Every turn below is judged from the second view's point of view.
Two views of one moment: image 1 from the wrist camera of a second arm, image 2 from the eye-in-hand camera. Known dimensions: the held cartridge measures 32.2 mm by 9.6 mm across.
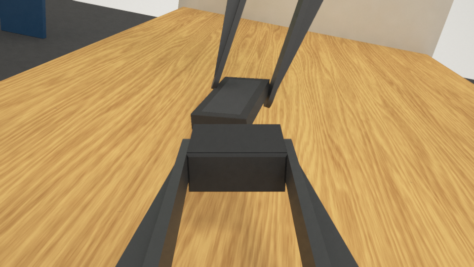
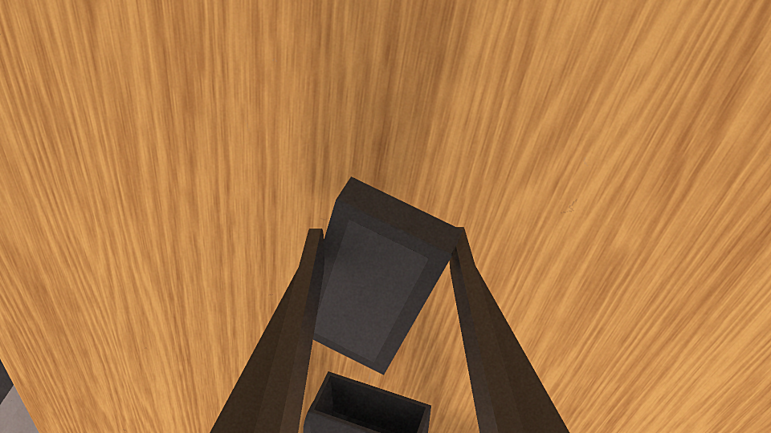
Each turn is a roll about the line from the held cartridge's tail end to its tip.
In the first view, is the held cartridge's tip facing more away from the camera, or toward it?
toward
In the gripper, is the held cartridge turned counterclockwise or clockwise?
clockwise
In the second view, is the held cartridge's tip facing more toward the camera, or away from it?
away
